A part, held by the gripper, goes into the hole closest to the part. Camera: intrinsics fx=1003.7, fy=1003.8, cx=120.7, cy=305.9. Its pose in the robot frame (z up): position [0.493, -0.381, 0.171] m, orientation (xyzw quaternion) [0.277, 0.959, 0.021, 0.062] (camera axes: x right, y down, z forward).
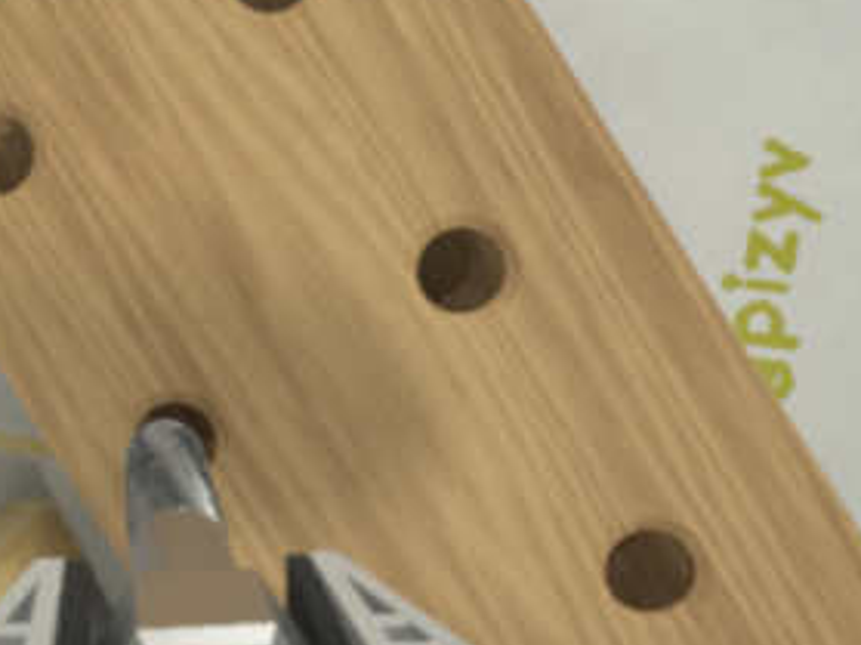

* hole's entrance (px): [175, 444]
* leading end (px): [163, 457]
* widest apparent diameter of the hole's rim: 84 px
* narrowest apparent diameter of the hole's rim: 82 px
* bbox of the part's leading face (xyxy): [125, 420, 202, 494]
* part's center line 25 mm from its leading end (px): [173, 518]
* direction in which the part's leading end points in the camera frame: [-0.01, -0.16, 0.99]
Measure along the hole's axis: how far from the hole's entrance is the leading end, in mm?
Can't tell exactly when looking along the axis: about 0 to 13 mm. A look from the side would help.
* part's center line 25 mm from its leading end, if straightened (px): [150, 502]
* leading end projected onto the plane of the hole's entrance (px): [167, 445]
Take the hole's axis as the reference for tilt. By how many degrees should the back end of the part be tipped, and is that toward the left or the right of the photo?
7°, toward the left.
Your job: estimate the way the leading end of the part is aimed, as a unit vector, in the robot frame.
[0.05, -0.13, -0.99]
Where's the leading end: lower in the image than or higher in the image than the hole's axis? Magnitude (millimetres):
0.2 mm lower
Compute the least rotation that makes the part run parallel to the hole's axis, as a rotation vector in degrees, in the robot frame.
[8, 3, 0]
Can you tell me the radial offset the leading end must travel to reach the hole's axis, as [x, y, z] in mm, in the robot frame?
[-1.1, 0.5, 0.0]
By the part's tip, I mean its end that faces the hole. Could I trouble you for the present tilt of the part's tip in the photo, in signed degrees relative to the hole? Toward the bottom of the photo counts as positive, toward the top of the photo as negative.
-5°
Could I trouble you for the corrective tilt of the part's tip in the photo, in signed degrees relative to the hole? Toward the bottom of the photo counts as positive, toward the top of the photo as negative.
+5°
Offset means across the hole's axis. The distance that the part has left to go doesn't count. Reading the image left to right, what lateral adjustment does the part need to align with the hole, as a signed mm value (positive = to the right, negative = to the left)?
+1.2 mm
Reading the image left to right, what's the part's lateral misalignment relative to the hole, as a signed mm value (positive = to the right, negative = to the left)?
-1.2 mm
